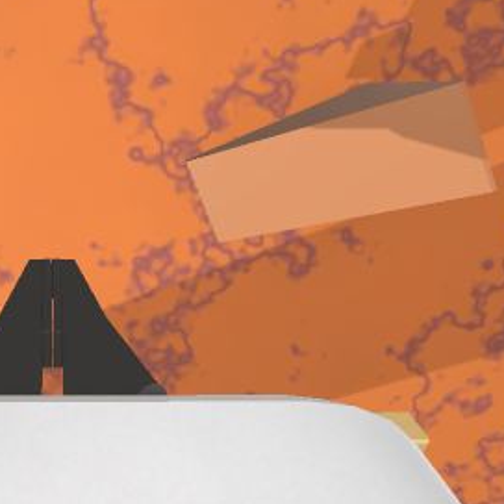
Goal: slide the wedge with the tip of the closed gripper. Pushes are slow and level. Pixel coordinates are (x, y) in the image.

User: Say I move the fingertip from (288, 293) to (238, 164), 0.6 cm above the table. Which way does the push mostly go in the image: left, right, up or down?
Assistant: up

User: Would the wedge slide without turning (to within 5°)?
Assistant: No
